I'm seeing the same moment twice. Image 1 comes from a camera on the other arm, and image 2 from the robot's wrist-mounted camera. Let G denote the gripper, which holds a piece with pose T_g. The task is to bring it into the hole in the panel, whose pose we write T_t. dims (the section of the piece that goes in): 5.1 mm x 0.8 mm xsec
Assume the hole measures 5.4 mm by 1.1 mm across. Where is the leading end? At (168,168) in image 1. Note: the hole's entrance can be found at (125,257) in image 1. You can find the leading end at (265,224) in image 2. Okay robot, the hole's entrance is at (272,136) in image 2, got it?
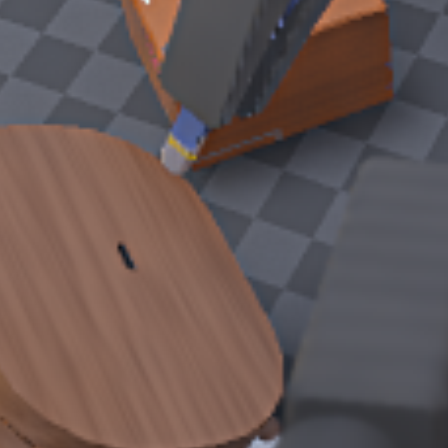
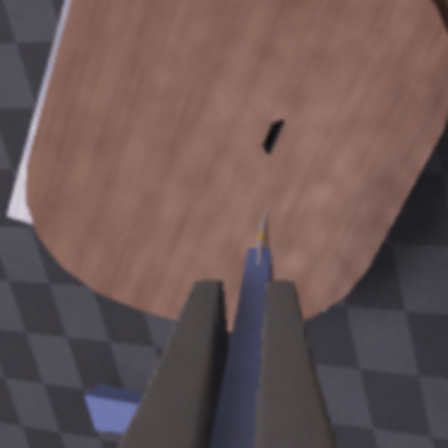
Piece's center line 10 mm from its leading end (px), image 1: (196,119)
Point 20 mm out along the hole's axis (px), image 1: (178,165)
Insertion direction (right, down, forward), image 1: [-0.51, 0.70, 0.51]
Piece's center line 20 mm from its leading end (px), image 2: (249,354)
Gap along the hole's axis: 17.8 mm
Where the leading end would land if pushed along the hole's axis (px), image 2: (277,127)
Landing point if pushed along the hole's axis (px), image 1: (122,249)

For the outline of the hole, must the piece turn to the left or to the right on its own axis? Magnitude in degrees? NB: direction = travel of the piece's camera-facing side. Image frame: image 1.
24 deg left

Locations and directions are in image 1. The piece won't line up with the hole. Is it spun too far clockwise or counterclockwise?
It's spun 24° too far counterclockwise.

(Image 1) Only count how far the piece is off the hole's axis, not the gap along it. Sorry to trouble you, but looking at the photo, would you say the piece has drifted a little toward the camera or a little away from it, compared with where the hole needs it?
away

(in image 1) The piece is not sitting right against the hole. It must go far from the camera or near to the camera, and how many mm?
Near to the camera, by 1.2 mm.

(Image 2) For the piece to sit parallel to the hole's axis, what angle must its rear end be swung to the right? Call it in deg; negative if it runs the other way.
0

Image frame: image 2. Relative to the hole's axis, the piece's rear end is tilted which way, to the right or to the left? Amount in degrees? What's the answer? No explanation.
0 deg
